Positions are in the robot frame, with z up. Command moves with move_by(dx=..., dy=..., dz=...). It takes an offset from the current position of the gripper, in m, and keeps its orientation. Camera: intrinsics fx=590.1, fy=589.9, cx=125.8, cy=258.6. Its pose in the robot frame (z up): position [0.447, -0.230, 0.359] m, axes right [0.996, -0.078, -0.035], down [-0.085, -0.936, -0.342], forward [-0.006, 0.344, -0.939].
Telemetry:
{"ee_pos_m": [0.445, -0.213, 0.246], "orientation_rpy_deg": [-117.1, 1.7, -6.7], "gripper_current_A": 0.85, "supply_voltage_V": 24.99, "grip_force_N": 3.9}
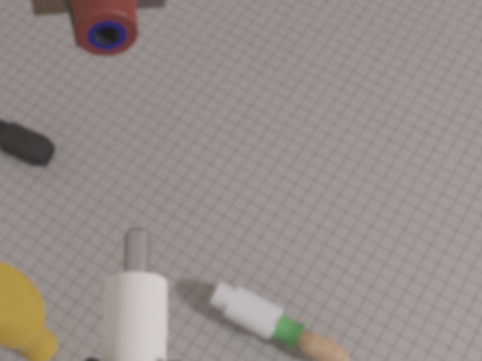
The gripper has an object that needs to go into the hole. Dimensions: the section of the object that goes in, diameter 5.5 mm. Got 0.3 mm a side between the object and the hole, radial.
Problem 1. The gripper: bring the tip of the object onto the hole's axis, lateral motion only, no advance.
move_by(dx=-0.003, dy=0.000, dz=0.000)
